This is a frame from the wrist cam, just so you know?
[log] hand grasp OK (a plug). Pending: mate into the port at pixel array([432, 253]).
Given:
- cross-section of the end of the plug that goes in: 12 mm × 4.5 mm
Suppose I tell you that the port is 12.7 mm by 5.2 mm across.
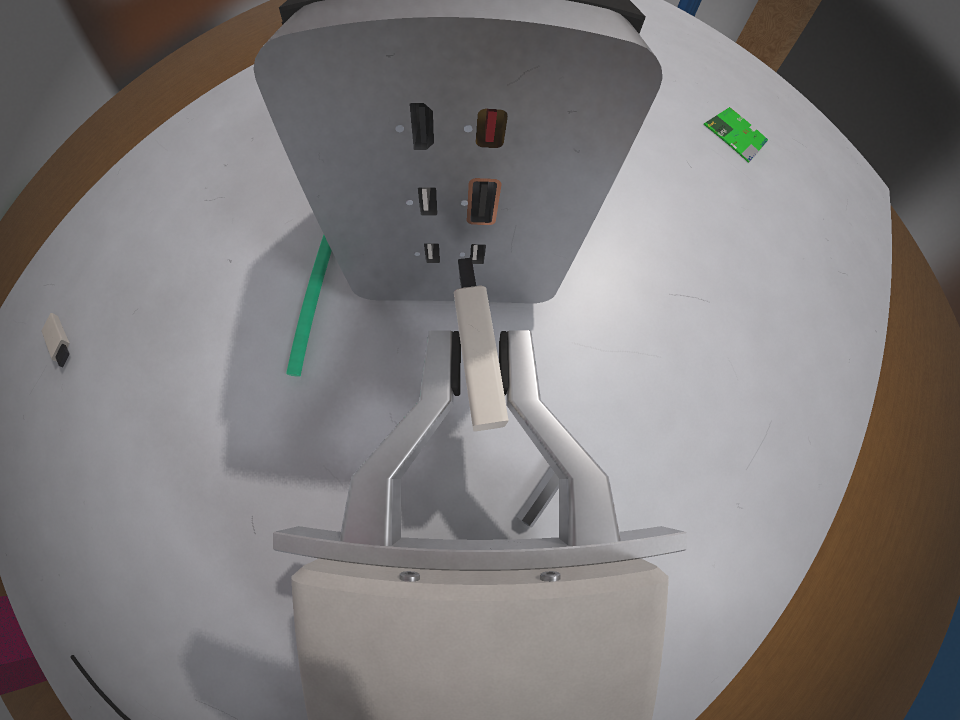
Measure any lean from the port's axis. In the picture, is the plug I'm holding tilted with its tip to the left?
Yes

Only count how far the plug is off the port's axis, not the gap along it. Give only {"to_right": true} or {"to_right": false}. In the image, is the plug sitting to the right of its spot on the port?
{"to_right": true}

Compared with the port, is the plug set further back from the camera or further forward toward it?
Further forward
